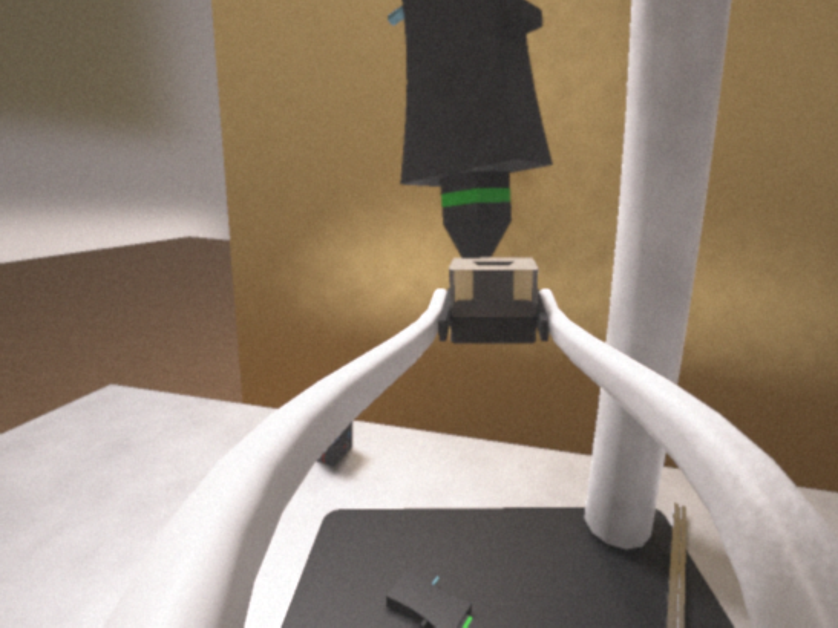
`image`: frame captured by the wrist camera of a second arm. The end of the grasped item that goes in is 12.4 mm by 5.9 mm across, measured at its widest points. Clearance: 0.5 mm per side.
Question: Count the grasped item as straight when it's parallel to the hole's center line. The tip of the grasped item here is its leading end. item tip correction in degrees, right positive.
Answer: -3
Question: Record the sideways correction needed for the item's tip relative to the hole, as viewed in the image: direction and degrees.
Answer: Left, 3°
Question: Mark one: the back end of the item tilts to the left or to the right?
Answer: left
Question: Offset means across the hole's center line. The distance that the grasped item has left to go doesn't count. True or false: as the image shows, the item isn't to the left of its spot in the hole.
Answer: False
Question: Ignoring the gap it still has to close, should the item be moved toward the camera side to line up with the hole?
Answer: No
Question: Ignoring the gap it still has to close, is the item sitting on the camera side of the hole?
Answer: Yes
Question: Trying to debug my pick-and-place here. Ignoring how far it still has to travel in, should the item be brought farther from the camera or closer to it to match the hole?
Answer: Farther
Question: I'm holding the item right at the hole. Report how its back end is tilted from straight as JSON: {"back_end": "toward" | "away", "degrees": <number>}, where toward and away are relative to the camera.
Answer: {"back_end": "away", "degrees": 7}
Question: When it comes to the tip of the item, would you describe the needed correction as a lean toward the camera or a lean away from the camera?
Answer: Away
